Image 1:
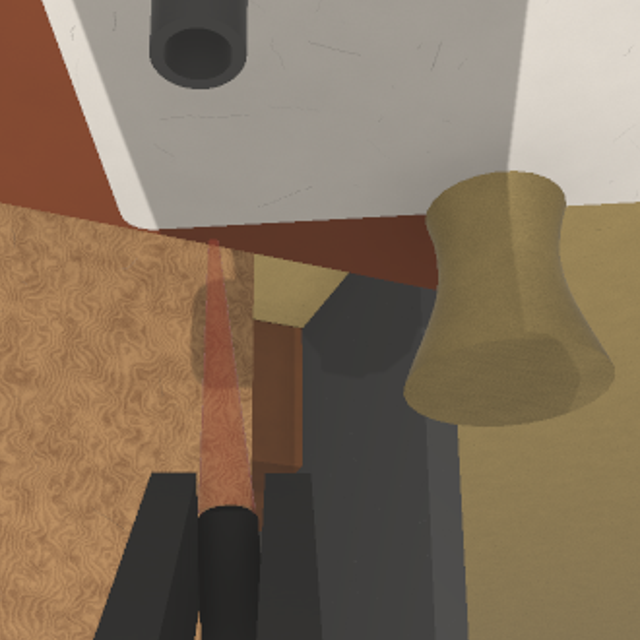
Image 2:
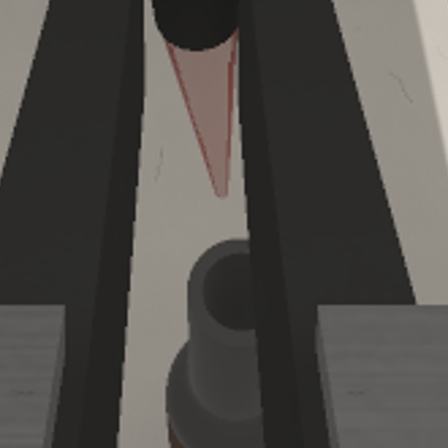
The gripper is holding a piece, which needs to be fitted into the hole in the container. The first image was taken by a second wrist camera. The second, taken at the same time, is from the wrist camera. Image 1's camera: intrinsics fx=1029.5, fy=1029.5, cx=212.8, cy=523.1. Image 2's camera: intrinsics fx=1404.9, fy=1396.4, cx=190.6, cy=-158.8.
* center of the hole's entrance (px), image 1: [197, 54]
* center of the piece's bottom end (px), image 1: [213, 242]
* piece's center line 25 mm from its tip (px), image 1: [221, 406]
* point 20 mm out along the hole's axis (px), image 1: [194, 167]
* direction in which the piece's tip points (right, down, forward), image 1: [-0.04, -0.96, 0.26]
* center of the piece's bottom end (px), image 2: [221, 192]
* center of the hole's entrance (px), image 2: [241, 291]
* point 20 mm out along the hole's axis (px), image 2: [244, 240]
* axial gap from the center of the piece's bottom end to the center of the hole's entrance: 31.2 mm
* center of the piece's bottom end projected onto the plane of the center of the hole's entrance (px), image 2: [219, 277]
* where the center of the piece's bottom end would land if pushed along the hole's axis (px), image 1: [218, 63]
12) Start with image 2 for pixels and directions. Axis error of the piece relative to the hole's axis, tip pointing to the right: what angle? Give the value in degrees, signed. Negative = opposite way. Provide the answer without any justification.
4
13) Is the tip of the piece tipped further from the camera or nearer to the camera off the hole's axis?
nearer
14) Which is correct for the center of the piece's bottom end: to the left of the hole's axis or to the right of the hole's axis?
left
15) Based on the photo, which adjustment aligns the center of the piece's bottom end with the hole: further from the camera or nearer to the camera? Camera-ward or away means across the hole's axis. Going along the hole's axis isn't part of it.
nearer
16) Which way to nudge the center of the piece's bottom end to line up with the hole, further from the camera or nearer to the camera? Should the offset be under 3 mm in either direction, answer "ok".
ok
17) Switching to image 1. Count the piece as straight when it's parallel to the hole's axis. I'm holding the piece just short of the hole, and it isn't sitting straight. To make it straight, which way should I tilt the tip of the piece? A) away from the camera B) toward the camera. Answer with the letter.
A
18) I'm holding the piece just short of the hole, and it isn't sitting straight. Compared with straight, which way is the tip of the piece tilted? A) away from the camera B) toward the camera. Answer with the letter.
B
